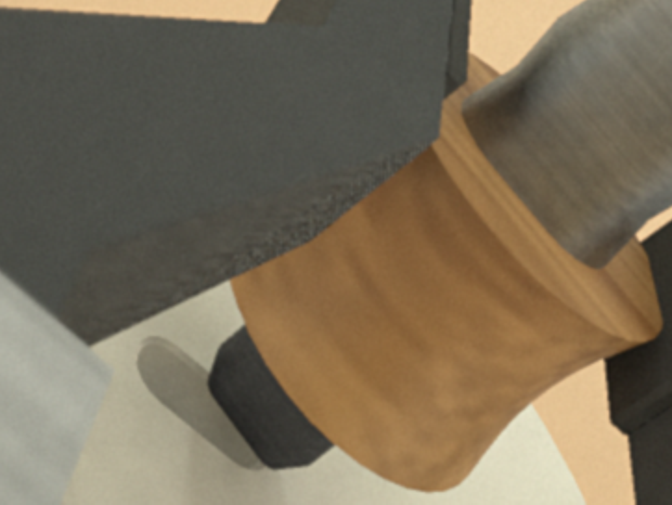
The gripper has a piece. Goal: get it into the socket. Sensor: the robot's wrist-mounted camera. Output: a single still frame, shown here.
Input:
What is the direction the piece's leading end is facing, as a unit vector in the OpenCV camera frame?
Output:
[-0.69, 0.66, 0.30]
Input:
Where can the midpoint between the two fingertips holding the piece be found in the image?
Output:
(537, 127)
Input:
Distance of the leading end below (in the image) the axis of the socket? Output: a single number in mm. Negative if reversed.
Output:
3
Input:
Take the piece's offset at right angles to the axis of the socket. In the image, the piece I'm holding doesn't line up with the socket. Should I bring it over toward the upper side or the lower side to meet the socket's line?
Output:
upper
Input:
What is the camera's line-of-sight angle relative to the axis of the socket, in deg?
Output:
56°
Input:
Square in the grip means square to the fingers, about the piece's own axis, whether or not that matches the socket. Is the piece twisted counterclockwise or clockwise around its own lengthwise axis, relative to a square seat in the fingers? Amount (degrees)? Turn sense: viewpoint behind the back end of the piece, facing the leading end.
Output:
clockwise, 23°
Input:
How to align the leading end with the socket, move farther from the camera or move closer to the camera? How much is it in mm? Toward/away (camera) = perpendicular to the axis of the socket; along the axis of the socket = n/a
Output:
closer, 2 mm
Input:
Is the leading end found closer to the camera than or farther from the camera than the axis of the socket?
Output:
farther
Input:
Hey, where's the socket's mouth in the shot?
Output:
(204, 402)
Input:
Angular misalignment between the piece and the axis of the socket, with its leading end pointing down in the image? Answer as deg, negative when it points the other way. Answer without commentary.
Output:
0
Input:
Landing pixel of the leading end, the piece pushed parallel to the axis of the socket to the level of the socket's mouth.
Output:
(241, 424)
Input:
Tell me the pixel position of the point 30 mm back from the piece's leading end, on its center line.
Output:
(547, 170)
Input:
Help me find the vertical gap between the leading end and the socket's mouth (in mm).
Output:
0 mm
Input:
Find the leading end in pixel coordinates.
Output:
(245, 420)
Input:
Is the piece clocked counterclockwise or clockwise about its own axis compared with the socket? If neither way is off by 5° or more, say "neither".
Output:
clockwise
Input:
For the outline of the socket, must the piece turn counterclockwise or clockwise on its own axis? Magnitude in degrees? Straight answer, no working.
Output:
counterclockwise, 23°
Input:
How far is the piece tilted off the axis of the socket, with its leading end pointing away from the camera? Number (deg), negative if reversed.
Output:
0
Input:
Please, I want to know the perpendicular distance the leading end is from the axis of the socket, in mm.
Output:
3 mm
